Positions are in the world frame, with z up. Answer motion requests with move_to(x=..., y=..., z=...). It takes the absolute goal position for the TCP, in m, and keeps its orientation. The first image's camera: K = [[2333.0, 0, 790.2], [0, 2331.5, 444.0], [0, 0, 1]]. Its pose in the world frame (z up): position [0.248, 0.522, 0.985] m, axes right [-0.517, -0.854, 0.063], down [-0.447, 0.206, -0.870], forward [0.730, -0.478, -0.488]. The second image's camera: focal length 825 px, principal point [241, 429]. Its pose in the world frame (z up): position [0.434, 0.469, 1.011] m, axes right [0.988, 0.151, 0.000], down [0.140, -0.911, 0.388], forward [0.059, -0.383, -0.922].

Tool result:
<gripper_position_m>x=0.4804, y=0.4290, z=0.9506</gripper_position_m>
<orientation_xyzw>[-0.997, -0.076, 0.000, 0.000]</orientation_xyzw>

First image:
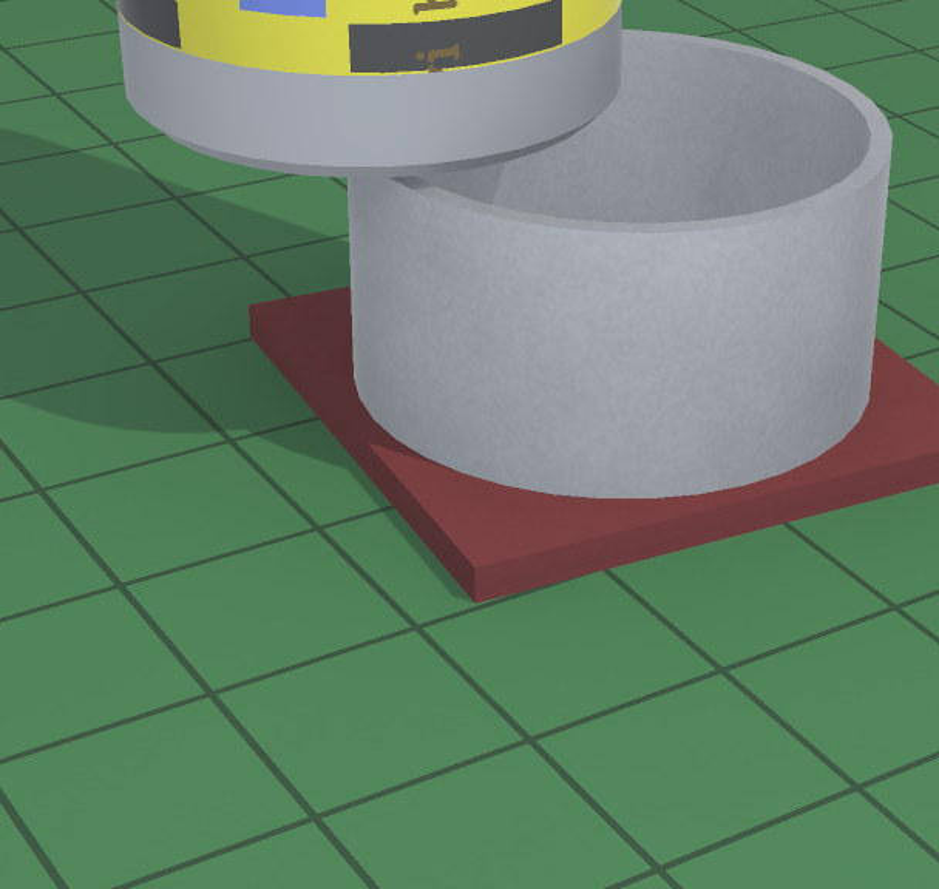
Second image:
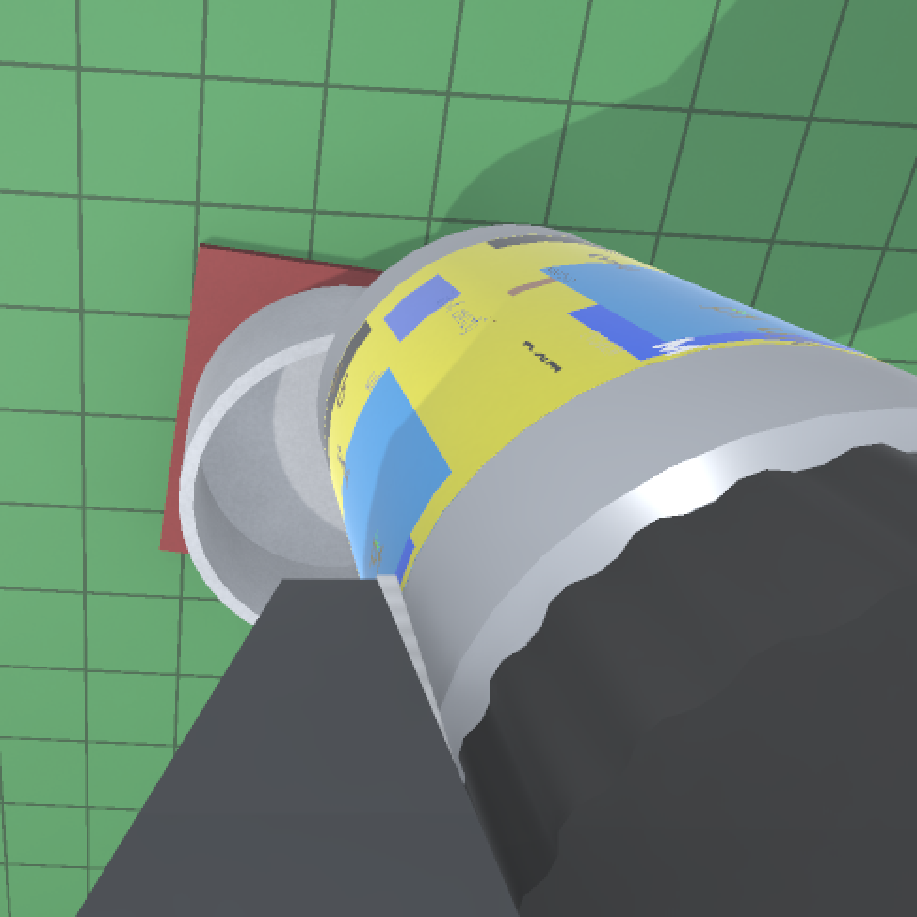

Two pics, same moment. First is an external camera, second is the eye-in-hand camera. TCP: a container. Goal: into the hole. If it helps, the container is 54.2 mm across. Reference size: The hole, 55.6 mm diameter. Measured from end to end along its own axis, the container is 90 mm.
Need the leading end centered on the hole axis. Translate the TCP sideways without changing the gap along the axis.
move_to(x=0.4645, y=0.4066, z=0.9506)

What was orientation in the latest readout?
[-0.997, -0.076, 0.000, 0.000]
